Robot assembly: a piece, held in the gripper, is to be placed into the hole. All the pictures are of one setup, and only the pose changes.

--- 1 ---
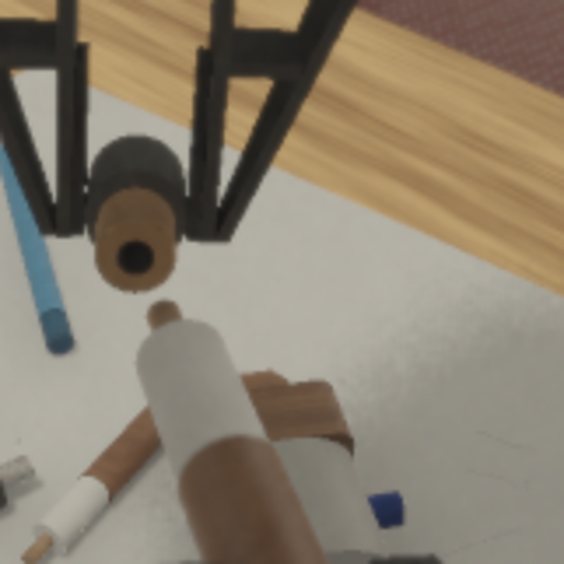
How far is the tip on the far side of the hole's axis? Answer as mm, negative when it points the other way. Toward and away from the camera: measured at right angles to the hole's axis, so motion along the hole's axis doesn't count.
3.7
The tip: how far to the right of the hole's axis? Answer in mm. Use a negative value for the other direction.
2.7
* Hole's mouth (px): (135, 258)
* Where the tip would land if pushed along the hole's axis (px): (162, 290)

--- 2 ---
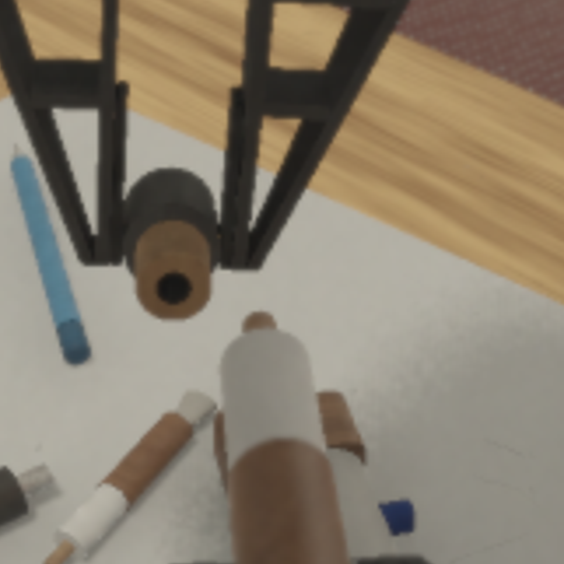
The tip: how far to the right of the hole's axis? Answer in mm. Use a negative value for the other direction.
8.5
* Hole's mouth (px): (173, 288)
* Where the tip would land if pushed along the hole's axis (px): (251, 283)

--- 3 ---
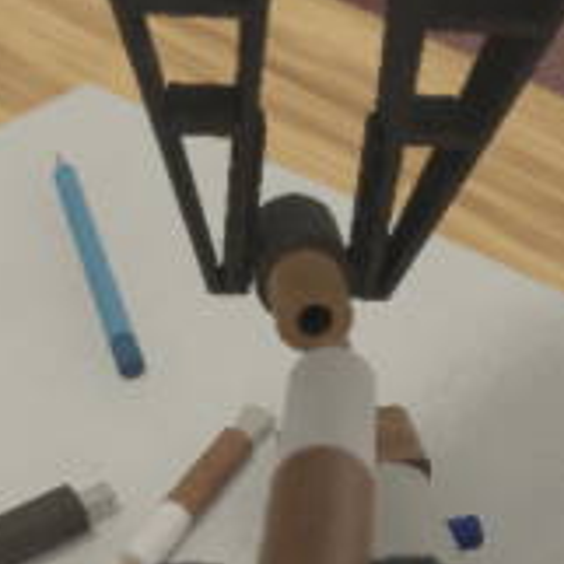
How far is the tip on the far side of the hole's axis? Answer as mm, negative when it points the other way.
0.9
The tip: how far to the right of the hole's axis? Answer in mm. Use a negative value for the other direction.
1.3
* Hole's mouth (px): (315, 320)
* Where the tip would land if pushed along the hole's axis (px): (328, 324)

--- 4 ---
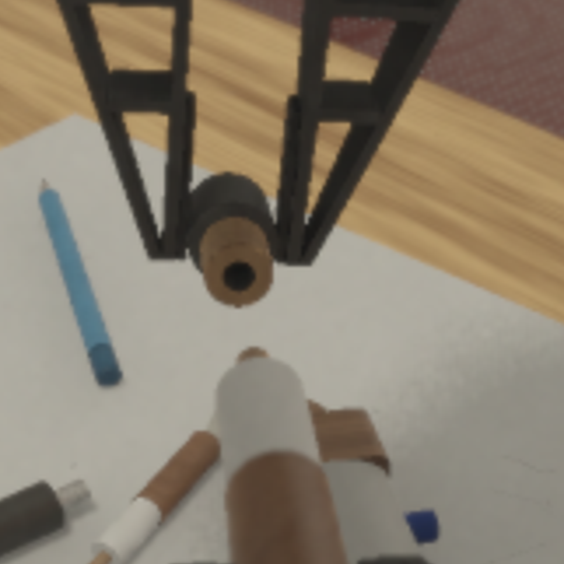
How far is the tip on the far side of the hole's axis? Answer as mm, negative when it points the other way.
0.0
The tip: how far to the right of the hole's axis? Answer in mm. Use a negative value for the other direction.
-0.1
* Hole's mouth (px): (239, 276)
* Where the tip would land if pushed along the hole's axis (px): (238, 276)

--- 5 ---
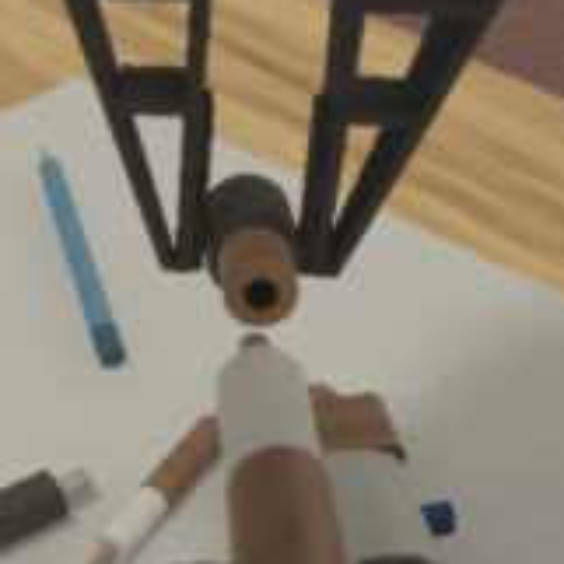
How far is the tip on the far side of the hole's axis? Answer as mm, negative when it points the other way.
0.8
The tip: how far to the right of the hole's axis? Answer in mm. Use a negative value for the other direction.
-1.7
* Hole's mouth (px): (261, 294)
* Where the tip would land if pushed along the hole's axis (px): (247, 304)

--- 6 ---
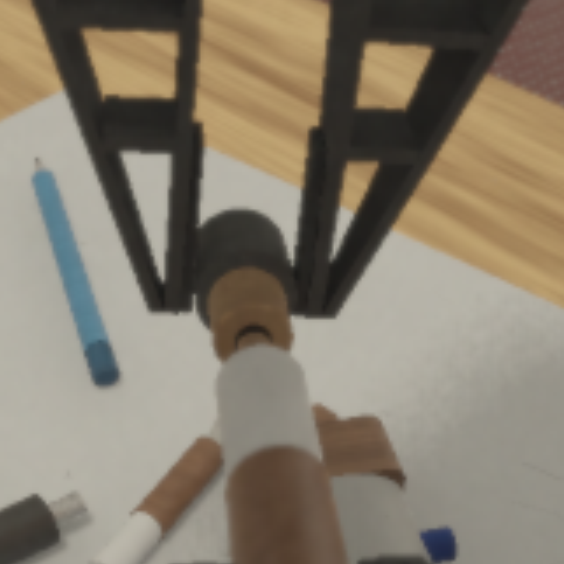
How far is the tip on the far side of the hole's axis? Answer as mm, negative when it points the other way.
0.0
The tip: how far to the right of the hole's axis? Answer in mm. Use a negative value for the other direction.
0.0
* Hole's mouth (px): (253, 341)
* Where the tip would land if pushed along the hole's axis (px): (253, 341)

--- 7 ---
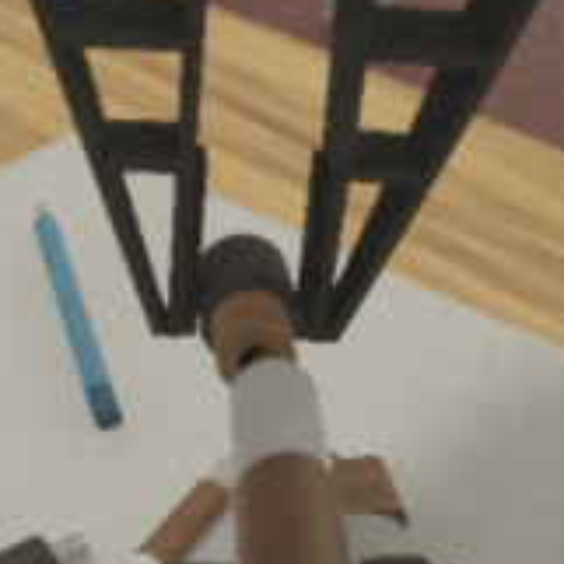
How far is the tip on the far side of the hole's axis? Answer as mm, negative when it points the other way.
0.3
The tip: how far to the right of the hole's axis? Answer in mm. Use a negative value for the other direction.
1.2
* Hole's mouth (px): (257, 361)
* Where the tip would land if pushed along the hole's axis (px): (269, 362)

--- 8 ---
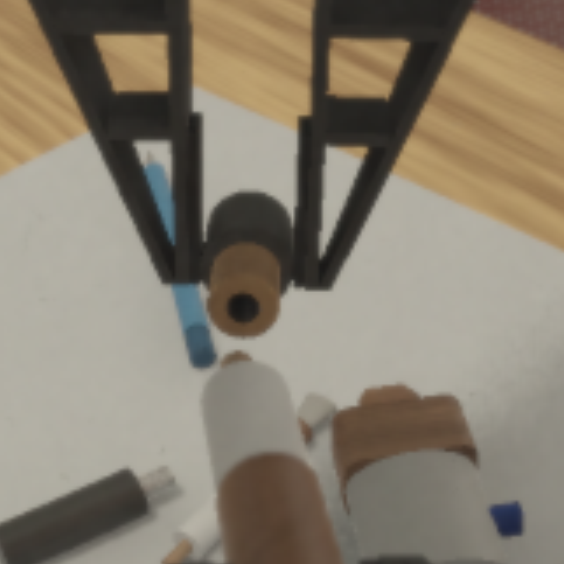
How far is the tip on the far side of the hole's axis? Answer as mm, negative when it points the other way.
-1.7
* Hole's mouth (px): (243, 308)
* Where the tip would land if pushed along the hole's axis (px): (243, 294)
